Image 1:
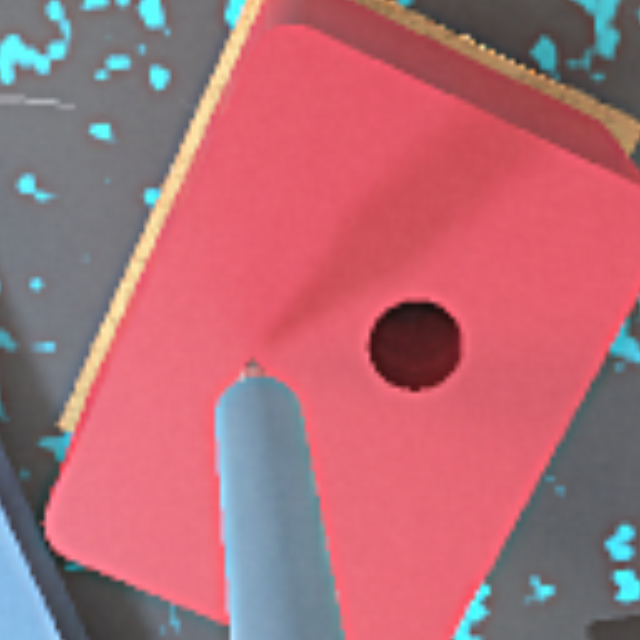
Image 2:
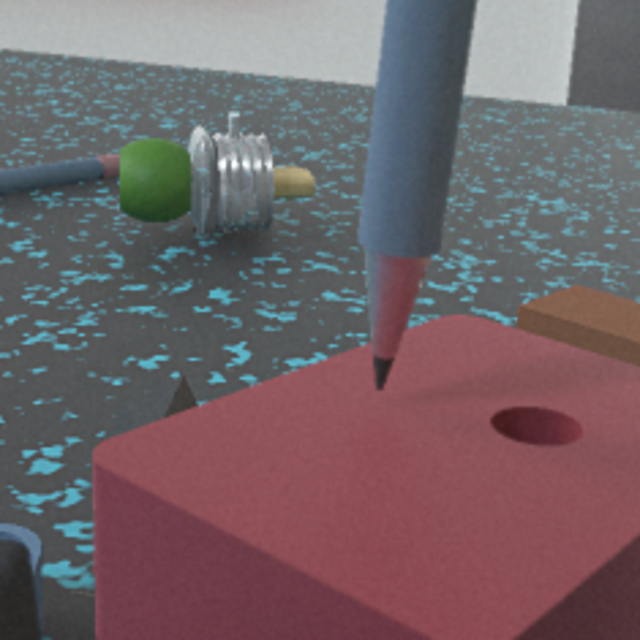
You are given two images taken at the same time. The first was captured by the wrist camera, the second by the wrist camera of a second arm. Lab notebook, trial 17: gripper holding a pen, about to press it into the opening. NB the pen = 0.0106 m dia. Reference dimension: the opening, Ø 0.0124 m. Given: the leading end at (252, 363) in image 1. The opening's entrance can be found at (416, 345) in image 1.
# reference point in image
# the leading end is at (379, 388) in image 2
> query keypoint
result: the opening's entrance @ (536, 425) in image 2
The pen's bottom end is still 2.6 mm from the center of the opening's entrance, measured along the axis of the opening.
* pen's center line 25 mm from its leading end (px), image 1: (260, 430)
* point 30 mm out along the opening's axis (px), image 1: (427, 415)
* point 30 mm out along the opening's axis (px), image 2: (562, 205)
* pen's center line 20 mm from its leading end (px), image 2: (398, 247)
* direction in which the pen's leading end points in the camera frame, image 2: [-0.14, 0.93, 0.35]
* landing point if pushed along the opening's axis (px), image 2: (378, 406)
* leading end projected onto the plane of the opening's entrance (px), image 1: (252, 358)
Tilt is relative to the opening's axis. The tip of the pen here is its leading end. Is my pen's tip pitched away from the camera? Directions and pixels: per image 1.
No.
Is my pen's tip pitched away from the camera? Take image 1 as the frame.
No.
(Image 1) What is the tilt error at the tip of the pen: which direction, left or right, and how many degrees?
Left, 4°
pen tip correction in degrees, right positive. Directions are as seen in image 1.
4
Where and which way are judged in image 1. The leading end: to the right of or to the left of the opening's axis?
left
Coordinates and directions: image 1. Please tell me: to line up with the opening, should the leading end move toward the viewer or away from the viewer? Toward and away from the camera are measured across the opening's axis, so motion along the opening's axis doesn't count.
toward
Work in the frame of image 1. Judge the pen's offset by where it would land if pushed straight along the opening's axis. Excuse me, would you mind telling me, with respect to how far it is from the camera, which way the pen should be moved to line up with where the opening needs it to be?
Nearer the camera
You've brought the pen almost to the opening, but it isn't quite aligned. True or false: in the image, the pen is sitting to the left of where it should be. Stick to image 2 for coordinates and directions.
True
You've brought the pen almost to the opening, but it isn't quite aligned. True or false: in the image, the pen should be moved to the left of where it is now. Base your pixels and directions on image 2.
False
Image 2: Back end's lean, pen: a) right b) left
a
